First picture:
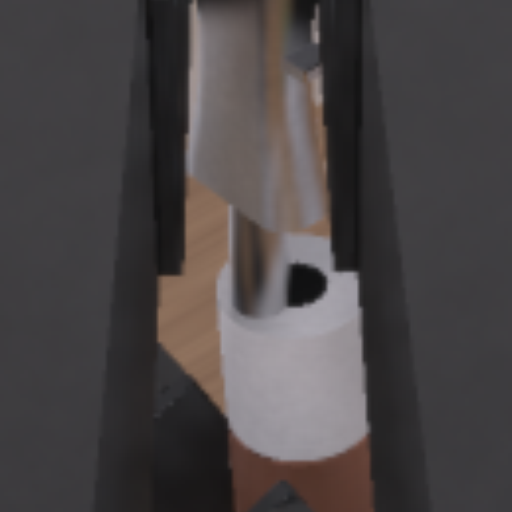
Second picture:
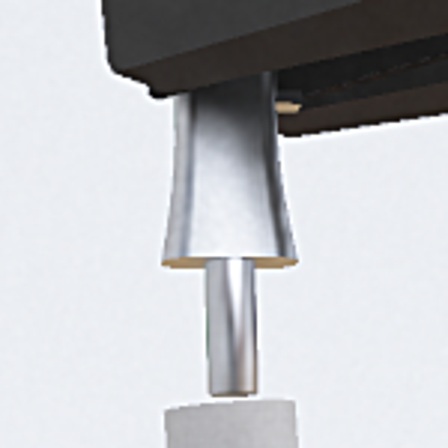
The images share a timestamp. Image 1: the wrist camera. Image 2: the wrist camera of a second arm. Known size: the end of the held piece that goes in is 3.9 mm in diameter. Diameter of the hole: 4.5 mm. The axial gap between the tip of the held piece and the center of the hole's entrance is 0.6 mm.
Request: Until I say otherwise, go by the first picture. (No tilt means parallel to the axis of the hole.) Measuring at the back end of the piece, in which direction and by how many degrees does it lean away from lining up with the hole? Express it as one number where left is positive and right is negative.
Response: -2°
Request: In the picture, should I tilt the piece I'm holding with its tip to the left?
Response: No
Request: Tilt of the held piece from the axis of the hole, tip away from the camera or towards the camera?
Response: Away
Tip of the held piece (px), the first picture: (260, 299)
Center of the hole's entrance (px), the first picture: (294, 284)
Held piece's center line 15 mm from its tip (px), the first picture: (256, 119)
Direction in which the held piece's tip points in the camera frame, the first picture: [0.01, 0.82, 0.57]
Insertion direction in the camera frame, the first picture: [0.05, 0.84, 0.54]
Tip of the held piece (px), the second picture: (233, 394)
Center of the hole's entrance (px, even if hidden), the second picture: (229, 406)
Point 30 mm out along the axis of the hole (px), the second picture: (197, 13)
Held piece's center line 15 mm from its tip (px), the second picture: (227, 195)
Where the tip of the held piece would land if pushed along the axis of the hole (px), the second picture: (234, 403)
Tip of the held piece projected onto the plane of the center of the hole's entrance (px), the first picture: (260, 306)
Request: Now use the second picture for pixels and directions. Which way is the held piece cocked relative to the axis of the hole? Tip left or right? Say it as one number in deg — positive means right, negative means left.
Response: -3
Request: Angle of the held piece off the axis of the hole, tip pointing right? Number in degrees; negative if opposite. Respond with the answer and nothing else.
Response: -3
